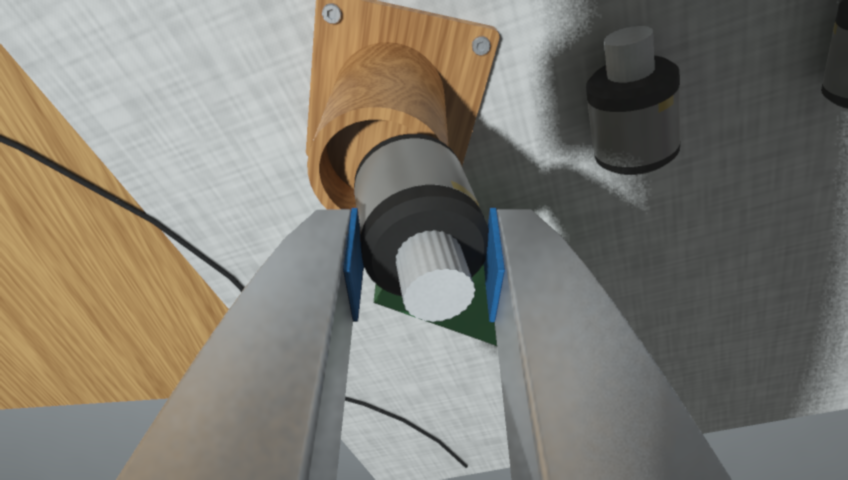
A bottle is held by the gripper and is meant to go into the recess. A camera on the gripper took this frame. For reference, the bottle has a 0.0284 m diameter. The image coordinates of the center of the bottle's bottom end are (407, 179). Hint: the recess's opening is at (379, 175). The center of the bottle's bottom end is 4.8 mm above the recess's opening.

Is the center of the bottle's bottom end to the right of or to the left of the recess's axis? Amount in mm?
right, 7.8 mm
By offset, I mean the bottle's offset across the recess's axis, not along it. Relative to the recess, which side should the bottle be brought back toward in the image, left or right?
Left
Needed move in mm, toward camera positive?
-2.5 mm
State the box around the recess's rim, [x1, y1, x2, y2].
[319, 119, 438, 222]
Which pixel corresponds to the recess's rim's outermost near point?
(383, 119)
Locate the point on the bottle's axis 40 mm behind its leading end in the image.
(435, 282)
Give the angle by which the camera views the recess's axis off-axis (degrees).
31.3°
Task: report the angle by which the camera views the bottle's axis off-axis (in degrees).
32.3°
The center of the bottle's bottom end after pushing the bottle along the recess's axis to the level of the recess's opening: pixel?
(408, 170)
